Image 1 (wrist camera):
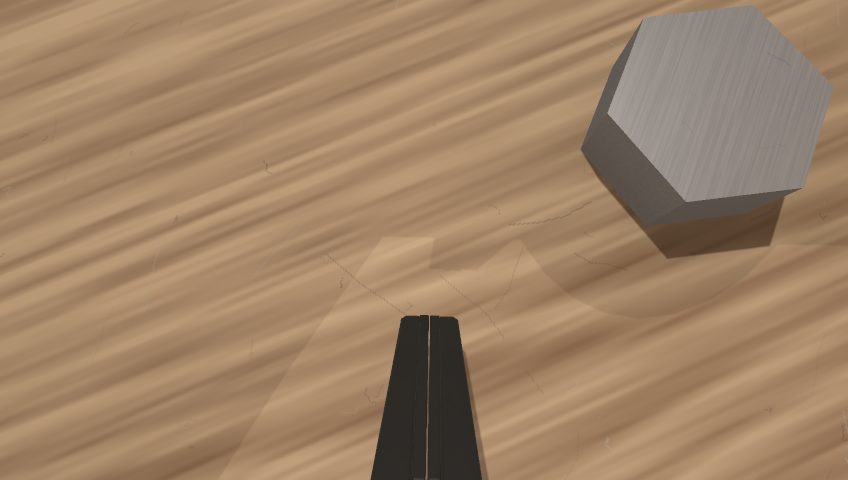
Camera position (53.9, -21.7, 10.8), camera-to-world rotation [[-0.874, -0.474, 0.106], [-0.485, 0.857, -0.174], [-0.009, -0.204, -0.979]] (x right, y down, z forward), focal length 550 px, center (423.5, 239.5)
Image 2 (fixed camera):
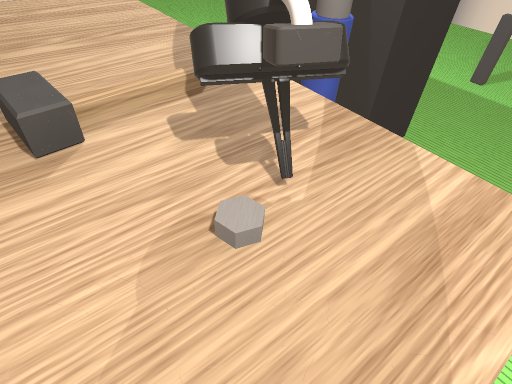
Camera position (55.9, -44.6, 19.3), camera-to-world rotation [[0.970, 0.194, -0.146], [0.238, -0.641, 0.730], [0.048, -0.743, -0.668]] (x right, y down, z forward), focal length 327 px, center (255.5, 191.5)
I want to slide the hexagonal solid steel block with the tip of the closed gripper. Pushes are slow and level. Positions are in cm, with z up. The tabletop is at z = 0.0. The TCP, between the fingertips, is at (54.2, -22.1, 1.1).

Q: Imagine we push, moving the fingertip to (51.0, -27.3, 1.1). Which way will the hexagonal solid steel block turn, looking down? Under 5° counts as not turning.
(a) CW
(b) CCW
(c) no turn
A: b

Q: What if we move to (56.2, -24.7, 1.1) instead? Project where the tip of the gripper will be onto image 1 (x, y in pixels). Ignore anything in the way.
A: (400, 145)

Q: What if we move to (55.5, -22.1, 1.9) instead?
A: (359, 282)
